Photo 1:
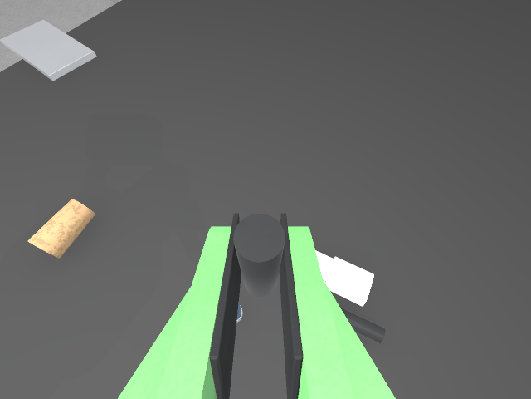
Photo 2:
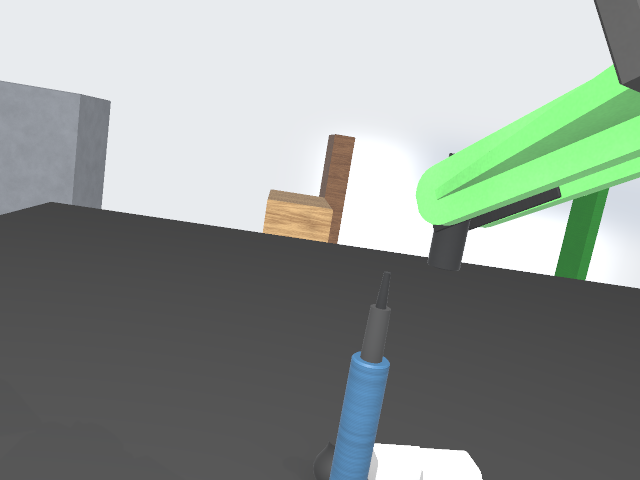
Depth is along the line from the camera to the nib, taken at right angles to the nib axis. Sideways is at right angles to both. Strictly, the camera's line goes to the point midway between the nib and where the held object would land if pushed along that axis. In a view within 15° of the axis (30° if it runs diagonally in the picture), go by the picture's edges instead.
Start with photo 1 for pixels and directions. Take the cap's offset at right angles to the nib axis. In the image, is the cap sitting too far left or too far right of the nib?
Right

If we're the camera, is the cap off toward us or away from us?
toward us
